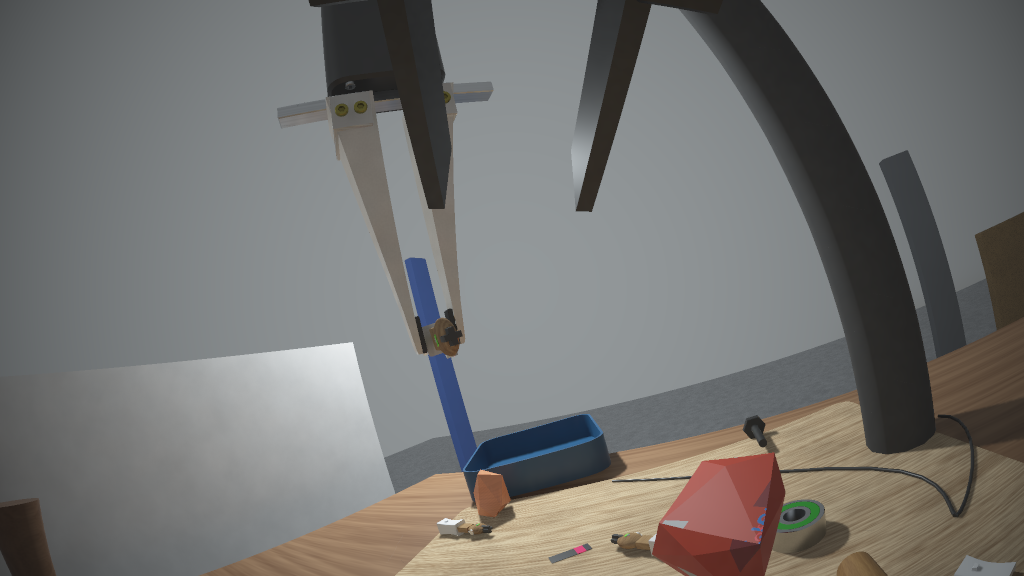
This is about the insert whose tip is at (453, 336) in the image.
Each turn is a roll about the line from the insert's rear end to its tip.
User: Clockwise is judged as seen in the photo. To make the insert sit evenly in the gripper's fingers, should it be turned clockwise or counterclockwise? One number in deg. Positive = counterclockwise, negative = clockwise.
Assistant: -5
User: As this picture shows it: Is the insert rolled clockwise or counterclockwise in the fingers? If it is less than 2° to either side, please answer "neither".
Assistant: counterclockwise
